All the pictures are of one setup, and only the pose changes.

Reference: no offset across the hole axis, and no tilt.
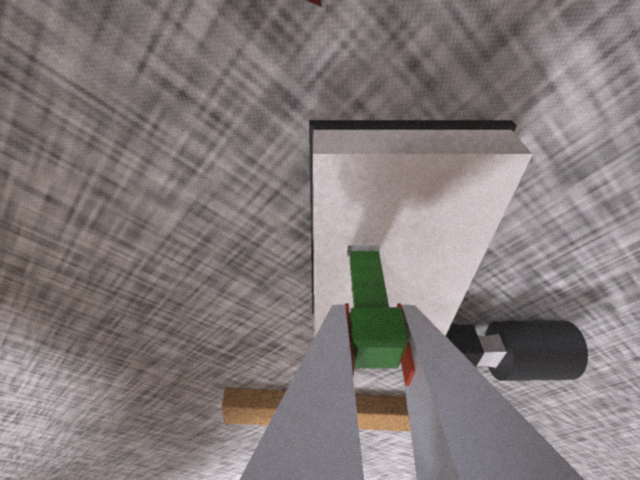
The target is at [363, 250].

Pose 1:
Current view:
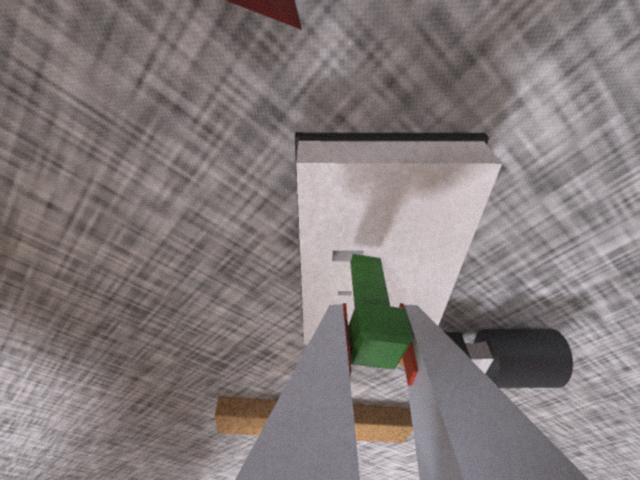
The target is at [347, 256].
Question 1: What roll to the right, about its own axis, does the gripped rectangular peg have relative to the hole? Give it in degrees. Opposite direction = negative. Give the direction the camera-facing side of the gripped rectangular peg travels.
10
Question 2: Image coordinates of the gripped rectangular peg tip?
[365, 259]

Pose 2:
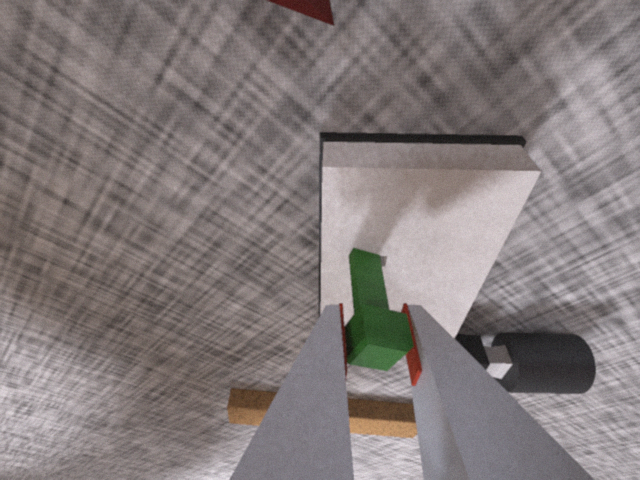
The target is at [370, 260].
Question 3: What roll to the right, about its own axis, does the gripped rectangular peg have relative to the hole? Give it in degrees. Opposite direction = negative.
20
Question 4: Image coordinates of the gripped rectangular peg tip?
[363, 254]

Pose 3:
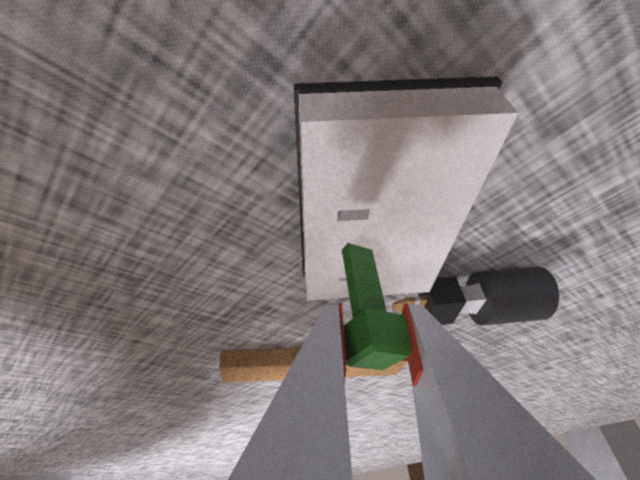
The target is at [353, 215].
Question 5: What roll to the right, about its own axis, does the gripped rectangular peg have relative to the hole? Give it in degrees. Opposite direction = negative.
27
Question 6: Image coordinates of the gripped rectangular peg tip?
[356, 248]

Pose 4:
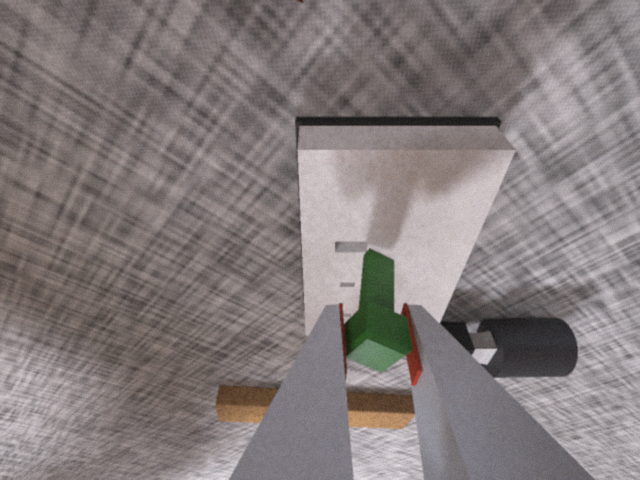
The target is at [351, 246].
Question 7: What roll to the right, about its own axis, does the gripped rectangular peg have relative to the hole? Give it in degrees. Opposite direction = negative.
26
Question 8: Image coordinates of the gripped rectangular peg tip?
[378, 256]
